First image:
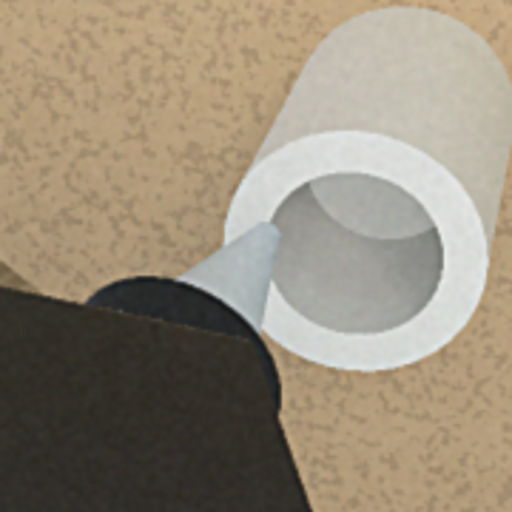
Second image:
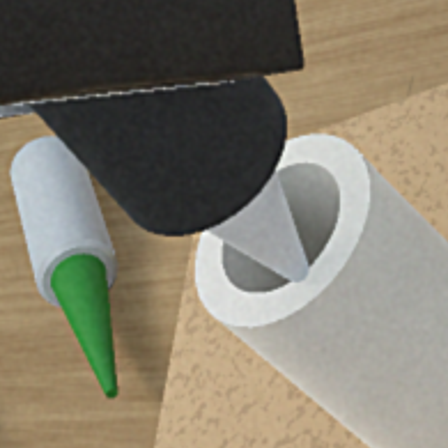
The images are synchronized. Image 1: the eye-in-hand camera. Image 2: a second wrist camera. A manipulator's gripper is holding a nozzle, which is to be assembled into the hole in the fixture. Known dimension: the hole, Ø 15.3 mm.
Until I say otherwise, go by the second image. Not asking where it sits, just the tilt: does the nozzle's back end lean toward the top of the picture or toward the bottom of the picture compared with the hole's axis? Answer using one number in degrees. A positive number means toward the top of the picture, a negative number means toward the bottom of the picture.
6
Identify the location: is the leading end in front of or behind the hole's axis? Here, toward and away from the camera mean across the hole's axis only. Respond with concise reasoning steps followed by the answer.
The second image: leading end at (298, 272), hole at (279, 225)
The first image: leading end at (267, 233), hole at (353, 255)
Let g be the gap along the axis, d the offset away from the second image's camera, and s the offset downward in the second image
s ≈ 2.1 mm
In the second image it looks -4.3 mm out along the axis: 0.78 g + 0.63 d - 0.01 s = -4.3
In the first image it looks -7.5 mm across the axis (right is positive): 0.94 d - 0.35 s = -7.5
Solving: g = 0.3 mm, d = -7.2 mm
Answer: in front
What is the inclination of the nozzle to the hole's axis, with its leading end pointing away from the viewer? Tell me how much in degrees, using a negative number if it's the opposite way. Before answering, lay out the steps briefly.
Leading end at (298, 272)
20 mm back along its center line: (205, 155)
If it were straight, that would be at (173, 158)
The difference has a component of 19.0 px toward the viewer
At about 6.22 px/mm, that's 19.0 / 6.22 = 3.1 mm
Its back end leans asin(3.1 / 20) = 9° that way, so its leading end points away from the viewer
Answer: 9
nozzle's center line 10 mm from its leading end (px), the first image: (224, 296)
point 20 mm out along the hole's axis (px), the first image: (311, 372)
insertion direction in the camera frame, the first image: [0.23, -0.48, 0.85]
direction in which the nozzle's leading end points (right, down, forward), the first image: [0.37, -0.56, 0.74]
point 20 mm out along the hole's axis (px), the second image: (159, 115)
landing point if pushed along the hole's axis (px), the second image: (301, 274)
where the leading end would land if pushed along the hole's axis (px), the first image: (267, 231)
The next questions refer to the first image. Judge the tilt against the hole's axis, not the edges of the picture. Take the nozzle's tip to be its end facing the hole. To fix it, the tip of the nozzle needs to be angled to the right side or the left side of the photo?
It needs to be angled to the left side.
